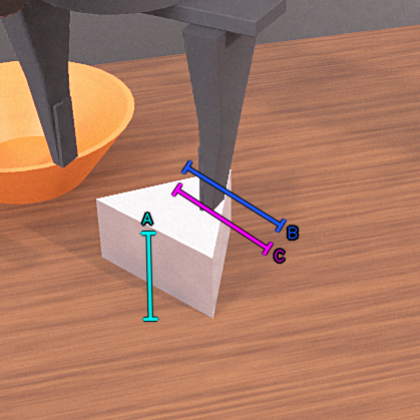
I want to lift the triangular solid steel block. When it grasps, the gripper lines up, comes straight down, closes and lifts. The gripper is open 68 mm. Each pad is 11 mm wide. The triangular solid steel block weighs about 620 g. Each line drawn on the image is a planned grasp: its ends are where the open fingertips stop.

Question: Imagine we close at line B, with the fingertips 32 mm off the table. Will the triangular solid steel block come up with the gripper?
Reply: No
